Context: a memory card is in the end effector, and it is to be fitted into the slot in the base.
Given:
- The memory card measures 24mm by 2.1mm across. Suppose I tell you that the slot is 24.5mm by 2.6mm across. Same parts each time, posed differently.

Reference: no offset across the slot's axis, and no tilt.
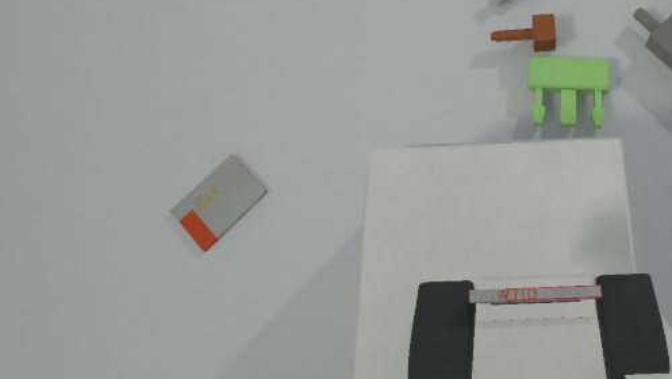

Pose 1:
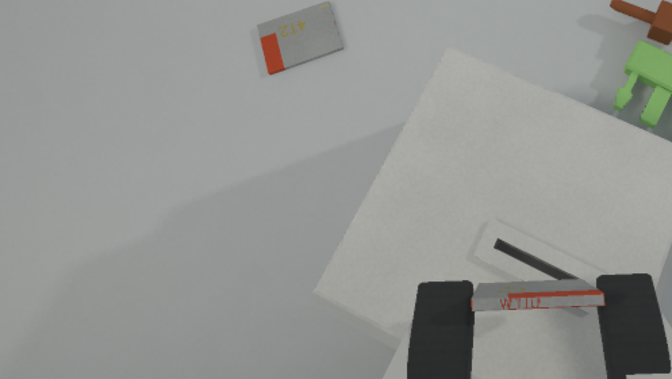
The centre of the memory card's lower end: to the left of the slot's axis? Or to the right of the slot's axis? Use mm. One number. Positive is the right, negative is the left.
-2.3
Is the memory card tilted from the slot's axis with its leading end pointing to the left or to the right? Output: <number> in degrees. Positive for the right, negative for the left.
-2
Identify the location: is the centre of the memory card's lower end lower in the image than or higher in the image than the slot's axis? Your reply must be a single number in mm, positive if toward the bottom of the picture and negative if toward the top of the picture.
4.8
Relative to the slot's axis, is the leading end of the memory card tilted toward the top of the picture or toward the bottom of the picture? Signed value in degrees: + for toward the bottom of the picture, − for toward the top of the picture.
-5
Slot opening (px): x=539, y=264
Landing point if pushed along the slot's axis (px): x=530, y=286

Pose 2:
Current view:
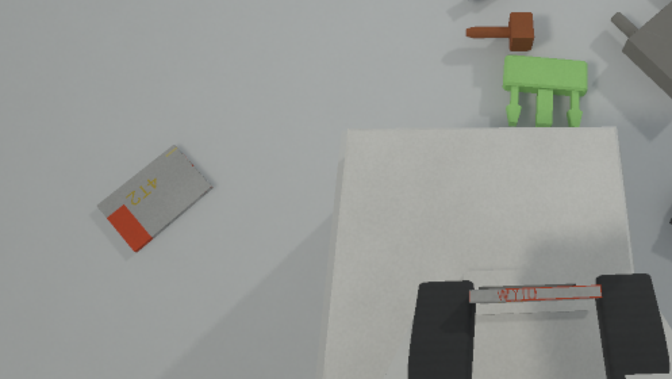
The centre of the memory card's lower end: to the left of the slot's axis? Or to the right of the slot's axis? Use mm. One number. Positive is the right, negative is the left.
0.4
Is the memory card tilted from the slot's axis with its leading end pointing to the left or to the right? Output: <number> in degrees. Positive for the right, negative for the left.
7
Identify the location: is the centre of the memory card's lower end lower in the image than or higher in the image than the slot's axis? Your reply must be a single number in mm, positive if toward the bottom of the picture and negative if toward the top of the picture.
2.3
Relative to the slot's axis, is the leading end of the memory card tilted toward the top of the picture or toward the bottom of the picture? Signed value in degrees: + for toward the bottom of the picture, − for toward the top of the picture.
-3
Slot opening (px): x=527, y=290
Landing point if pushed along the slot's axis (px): x=529, y=300

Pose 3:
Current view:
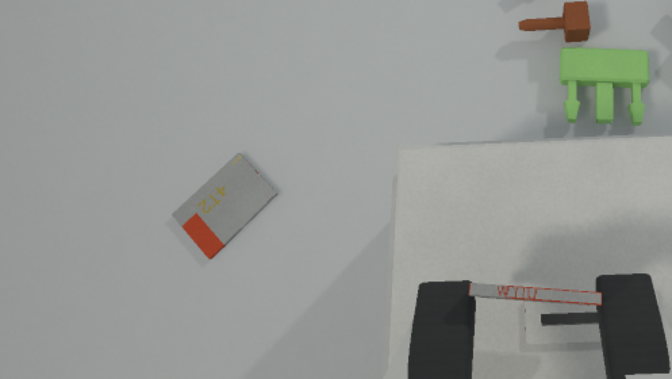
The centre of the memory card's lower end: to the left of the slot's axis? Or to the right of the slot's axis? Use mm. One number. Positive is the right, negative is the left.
-13.5
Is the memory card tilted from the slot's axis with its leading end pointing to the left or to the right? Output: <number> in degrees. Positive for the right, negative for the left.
0
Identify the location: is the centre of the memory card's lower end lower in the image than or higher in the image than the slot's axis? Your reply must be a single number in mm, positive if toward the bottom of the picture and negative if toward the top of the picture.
-4.5
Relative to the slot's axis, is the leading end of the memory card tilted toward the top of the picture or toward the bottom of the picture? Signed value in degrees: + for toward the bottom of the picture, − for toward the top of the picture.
0
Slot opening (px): x=592, y=318
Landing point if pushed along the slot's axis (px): x=535, y=297

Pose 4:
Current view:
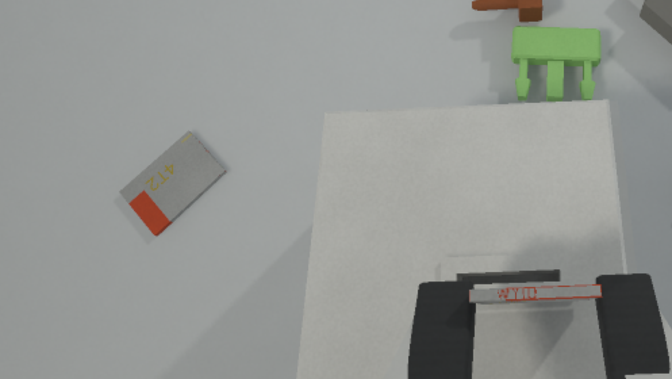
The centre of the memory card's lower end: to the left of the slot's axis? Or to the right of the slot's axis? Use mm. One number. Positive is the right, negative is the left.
6.3
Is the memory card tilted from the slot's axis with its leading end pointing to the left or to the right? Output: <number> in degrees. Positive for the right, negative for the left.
0
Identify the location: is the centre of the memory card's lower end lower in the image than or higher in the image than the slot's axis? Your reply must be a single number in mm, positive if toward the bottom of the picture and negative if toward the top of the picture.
4.4
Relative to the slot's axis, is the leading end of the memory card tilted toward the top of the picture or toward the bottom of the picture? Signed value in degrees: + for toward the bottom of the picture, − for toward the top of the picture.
0
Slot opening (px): x=508, y=277
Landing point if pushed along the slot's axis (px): x=535, y=297

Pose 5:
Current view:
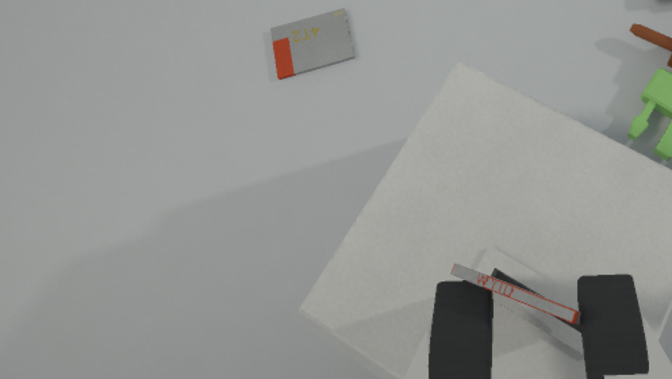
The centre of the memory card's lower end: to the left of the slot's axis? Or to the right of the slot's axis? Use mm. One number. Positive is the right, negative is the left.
0.0
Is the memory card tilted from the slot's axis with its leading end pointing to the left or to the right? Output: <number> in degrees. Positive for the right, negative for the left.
9
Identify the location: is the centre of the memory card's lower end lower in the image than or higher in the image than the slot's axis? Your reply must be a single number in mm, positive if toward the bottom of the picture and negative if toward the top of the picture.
0.1
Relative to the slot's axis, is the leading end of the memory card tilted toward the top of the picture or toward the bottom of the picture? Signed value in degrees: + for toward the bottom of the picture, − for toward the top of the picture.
1
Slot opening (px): x=537, y=299
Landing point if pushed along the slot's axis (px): x=537, y=300
